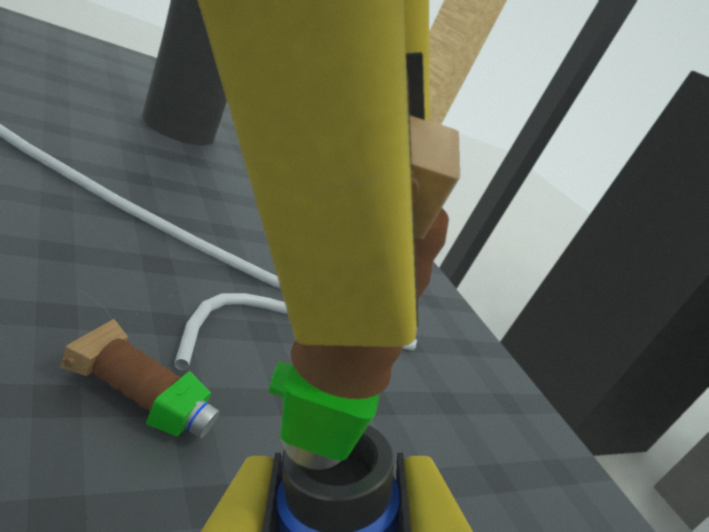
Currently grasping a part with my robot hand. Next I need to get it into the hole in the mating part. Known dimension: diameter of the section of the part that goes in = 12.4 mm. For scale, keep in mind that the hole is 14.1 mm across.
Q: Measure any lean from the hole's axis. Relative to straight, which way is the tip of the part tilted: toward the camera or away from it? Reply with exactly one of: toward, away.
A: away
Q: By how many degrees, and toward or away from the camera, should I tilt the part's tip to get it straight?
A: 4 degrees, toward the camera.
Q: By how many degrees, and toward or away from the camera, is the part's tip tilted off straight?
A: 4 degrees, away from the camera.
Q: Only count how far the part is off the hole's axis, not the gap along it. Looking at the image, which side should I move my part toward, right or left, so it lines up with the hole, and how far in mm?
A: Right, 4.6 mm
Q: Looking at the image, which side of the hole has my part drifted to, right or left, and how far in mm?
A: Left, 4.6 mm
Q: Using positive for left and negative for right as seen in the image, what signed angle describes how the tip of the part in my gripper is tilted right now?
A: 16°
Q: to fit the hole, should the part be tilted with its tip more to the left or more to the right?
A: right
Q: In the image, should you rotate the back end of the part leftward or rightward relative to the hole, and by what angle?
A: Leftward, 16°
